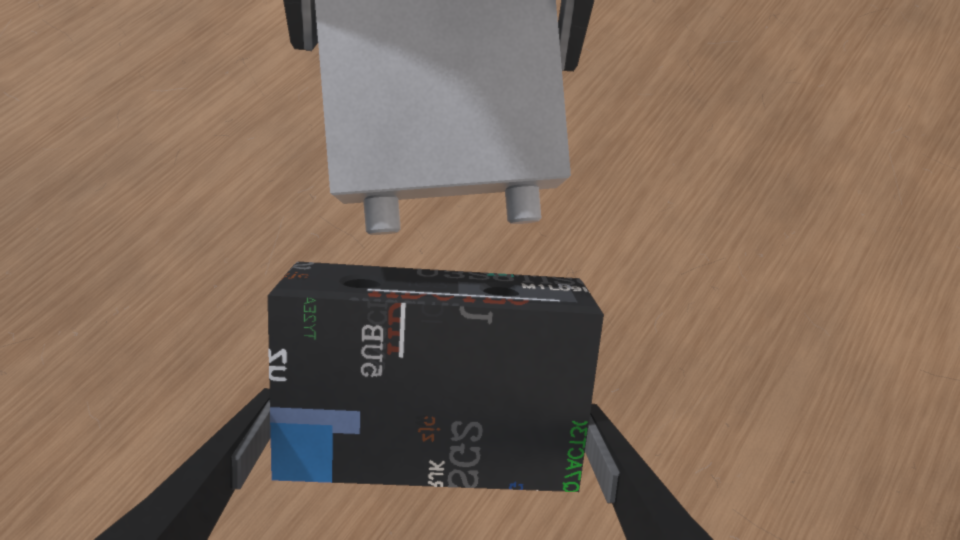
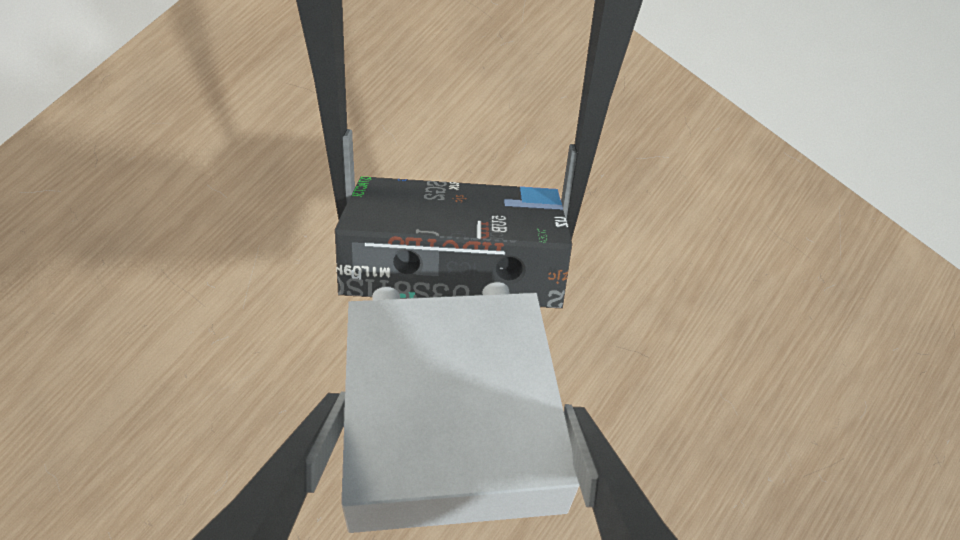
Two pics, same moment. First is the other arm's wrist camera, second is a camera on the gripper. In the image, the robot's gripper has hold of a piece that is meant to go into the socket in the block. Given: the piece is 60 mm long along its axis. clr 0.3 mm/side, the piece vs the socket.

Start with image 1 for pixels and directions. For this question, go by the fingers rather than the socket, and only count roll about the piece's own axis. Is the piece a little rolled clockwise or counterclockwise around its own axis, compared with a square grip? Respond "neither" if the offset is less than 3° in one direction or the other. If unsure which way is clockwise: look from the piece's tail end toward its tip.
neither
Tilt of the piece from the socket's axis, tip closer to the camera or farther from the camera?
closer
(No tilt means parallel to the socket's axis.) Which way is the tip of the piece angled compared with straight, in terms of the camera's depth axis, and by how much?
Toward the camera, 18°
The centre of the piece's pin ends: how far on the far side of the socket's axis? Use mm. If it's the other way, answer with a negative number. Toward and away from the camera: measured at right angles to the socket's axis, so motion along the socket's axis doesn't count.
1
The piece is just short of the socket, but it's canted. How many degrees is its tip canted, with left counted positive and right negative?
-8°
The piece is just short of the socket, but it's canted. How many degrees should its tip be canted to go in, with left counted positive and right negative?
+8°
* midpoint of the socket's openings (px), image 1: [432, 285]
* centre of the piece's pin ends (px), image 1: [454, 227]
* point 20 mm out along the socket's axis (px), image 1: [437, 191]
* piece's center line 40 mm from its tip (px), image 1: [438, 38]
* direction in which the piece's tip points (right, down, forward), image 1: [0.08, 1.00, -0.02]
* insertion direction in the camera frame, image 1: [-0.07, 0.96, 0.28]
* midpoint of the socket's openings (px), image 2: [457, 266]
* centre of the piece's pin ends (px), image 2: [441, 292]
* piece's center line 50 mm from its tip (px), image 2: [457, 465]
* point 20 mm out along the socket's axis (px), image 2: [455, 303]
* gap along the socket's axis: 12 mm
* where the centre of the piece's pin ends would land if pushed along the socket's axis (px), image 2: [444, 269]
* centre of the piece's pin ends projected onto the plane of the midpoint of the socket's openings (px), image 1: [450, 284]
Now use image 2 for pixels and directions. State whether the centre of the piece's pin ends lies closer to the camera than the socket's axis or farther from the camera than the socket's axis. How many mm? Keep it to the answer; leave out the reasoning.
farther, 1 mm
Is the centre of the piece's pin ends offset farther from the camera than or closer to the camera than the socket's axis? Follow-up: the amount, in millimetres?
farther, 1 mm
